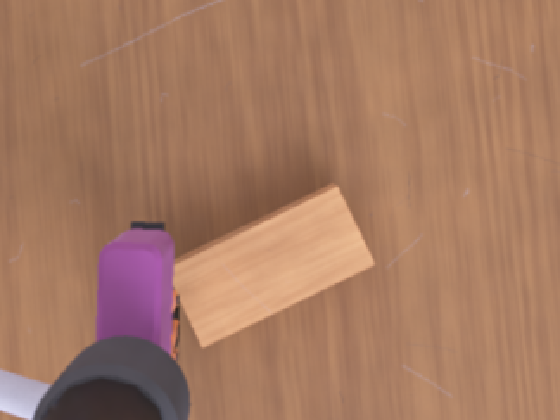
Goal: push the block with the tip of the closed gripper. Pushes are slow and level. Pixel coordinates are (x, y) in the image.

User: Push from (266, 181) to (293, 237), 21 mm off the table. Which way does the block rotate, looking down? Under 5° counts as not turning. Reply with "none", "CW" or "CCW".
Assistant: CW

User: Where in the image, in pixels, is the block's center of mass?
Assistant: (270, 262)

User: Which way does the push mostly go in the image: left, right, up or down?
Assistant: down
